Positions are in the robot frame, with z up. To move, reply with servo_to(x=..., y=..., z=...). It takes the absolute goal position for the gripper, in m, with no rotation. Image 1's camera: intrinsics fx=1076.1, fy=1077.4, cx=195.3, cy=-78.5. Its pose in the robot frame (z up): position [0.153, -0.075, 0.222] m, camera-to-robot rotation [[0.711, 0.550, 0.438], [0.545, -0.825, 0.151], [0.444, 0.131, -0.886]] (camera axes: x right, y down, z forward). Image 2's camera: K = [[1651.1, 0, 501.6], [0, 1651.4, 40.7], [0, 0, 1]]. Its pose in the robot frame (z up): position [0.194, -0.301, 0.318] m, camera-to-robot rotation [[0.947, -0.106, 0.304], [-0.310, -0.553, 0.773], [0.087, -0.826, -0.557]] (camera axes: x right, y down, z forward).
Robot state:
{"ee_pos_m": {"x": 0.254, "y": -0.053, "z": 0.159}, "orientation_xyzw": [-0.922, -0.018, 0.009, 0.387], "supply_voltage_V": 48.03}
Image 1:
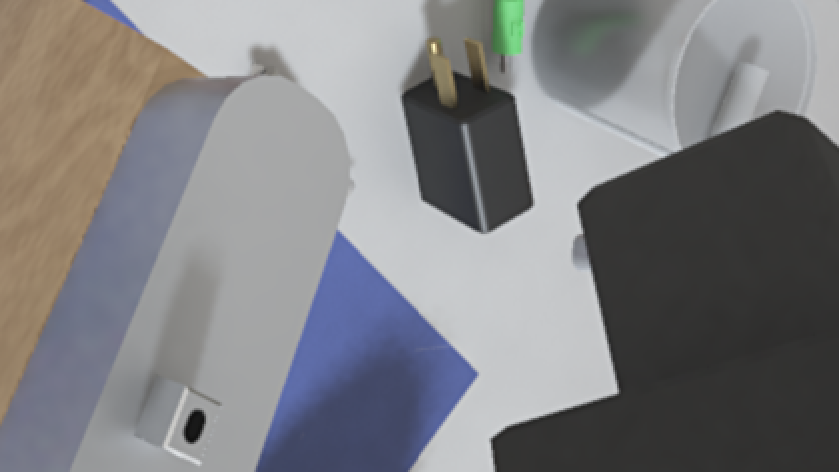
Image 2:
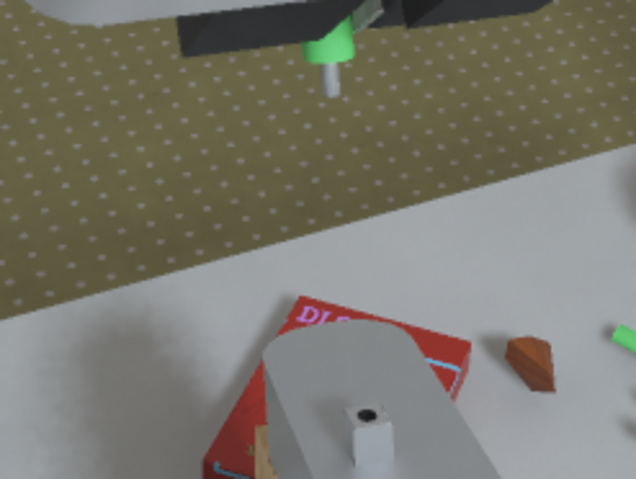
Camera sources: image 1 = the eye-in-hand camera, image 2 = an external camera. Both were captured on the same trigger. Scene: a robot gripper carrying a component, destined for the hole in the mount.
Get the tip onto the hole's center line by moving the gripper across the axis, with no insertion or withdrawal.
servo_to(x=0.251, y=-0.082, z=0.169)
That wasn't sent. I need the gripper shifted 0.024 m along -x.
servo_to(x=0.230, y=-0.053, z=0.159)
